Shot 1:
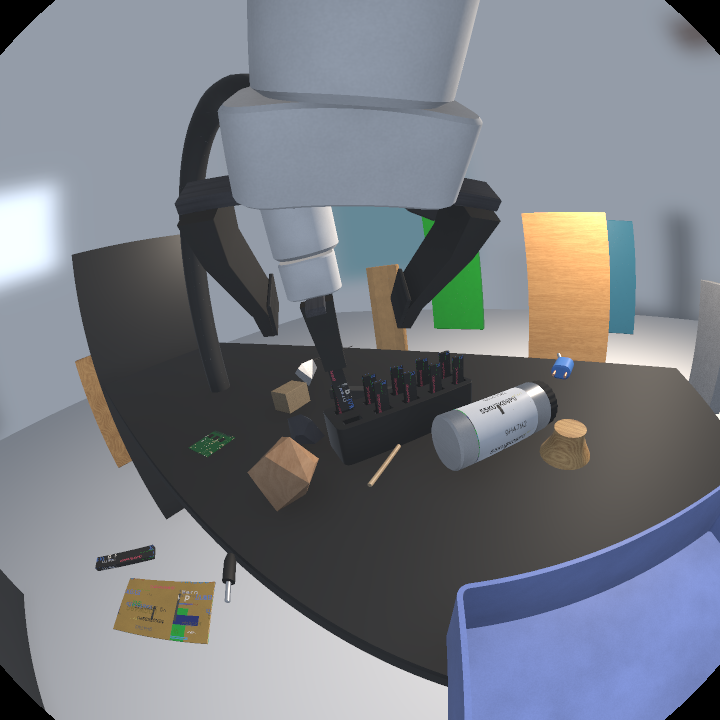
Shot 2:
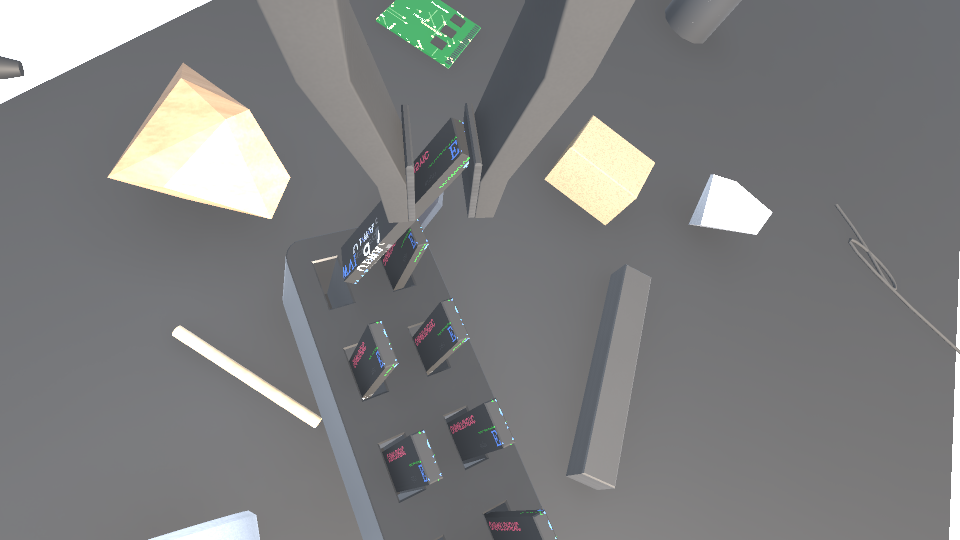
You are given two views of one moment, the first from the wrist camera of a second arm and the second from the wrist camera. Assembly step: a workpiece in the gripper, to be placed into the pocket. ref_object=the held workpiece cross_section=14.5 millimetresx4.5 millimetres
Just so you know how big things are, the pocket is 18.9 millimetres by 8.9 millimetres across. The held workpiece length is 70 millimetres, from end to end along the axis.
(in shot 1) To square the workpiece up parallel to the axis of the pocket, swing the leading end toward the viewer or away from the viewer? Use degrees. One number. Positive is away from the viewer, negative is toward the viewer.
19.6
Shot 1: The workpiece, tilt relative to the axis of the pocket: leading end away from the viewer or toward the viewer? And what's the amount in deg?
Toward, 19.6°
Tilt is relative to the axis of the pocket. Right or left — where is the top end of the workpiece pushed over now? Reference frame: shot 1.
It is pushed over to the left.
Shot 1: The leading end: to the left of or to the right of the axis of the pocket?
Left
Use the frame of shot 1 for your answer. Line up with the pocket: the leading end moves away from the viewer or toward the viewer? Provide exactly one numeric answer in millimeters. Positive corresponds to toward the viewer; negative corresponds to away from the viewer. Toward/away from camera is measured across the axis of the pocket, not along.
3.9
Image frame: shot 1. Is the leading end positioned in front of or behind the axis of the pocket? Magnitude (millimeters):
Behind, 3.9 mm
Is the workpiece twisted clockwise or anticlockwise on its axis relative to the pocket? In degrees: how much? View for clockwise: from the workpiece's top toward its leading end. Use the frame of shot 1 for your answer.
Clockwise, 17.2°
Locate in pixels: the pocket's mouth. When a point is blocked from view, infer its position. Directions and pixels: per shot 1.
[352, 419]
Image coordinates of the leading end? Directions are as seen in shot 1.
[348, 409]
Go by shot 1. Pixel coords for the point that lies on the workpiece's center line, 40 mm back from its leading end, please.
[335, 371]
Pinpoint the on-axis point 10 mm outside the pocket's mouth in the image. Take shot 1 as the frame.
[350, 410]
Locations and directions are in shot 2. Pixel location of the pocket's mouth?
[333, 282]
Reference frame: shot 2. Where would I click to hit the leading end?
[347, 266]
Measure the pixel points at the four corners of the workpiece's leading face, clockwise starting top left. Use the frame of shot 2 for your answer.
[341, 249], [350, 251], [354, 283], [344, 281]
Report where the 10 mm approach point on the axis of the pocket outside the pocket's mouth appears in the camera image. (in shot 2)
[336, 271]
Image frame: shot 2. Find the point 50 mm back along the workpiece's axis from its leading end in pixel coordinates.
[424, 180]
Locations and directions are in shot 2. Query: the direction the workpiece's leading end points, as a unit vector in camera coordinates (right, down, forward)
[-0.61, 0.51, 0.60]
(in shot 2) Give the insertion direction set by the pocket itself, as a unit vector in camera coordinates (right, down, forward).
[-0.35, 0.41, 0.84]
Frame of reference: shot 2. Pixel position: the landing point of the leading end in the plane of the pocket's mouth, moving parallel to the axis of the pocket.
[344, 277]
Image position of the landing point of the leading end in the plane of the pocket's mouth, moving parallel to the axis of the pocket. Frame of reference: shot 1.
[350, 418]
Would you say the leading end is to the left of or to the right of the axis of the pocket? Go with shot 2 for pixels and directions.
Right
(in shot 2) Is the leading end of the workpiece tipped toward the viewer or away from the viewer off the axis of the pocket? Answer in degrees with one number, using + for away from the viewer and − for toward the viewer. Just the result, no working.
-14.3
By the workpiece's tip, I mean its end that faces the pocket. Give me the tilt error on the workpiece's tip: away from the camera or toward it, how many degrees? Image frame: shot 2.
Toward the camera, 14.3°
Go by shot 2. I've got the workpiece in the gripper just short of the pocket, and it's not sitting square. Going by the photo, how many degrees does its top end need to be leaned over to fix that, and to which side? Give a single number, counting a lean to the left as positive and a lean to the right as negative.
16.1°
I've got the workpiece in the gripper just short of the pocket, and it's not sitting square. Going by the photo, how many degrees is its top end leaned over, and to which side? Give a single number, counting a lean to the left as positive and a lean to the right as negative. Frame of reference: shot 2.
-16.1°
